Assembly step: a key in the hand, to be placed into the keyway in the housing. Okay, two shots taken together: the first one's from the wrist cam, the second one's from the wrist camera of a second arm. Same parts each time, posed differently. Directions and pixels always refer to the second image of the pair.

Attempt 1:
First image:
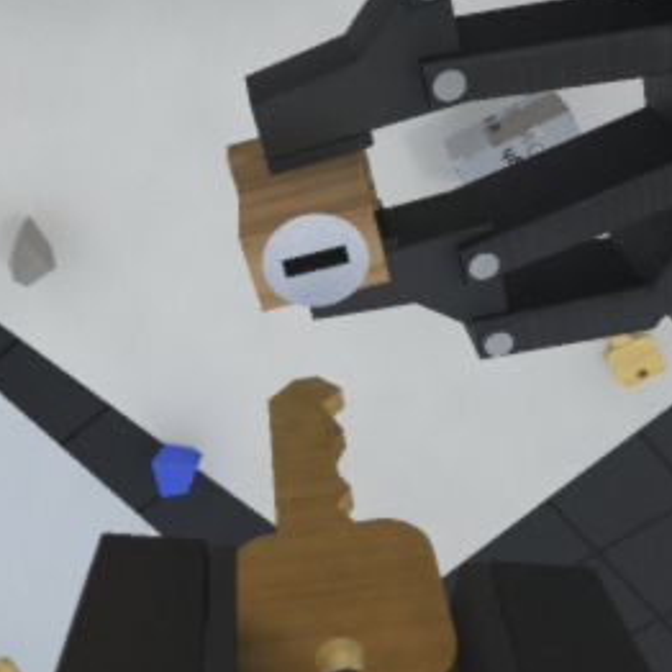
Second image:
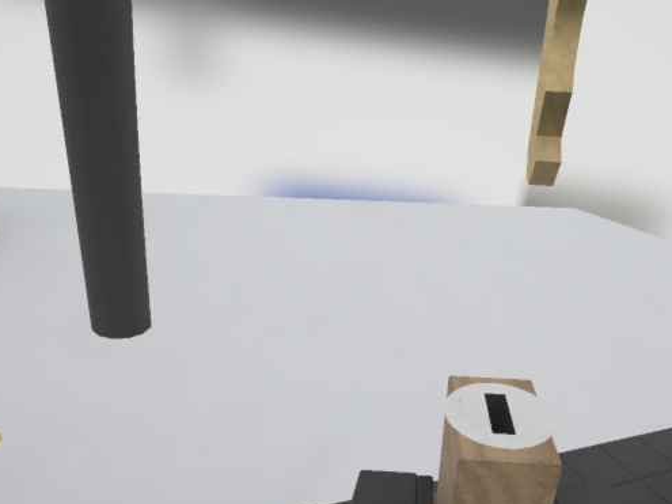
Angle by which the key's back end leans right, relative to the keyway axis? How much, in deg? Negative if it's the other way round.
0
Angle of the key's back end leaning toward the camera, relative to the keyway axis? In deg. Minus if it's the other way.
1
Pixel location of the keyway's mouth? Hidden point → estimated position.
(499, 413)
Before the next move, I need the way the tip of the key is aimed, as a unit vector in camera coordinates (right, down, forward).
[-0.04, 0.89, 0.45]

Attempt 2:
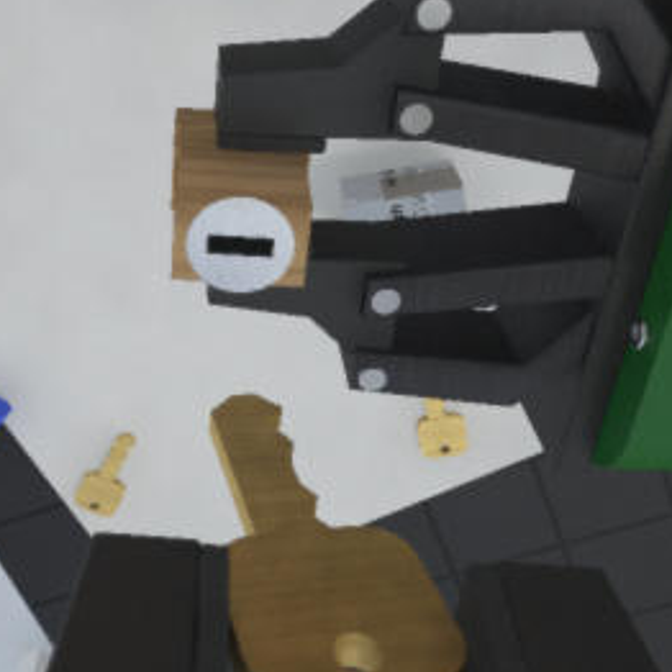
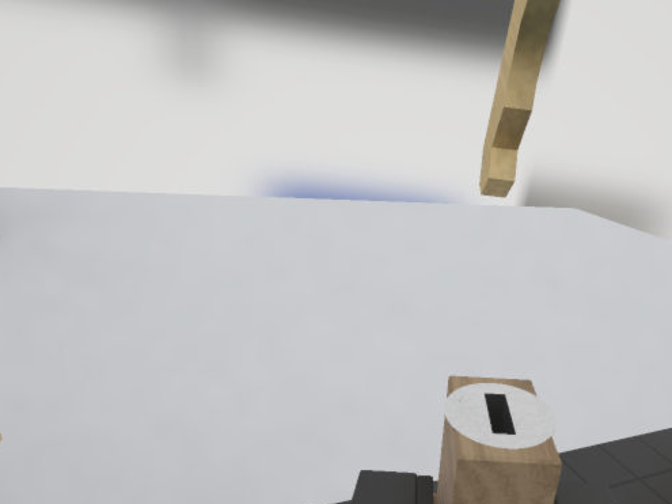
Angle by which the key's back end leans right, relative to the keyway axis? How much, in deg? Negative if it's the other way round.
7
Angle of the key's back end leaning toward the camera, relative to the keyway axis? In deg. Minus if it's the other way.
12
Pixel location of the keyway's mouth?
(499, 413)
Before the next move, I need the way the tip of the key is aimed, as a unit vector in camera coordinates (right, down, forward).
[-0.10, 0.77, 0.64]
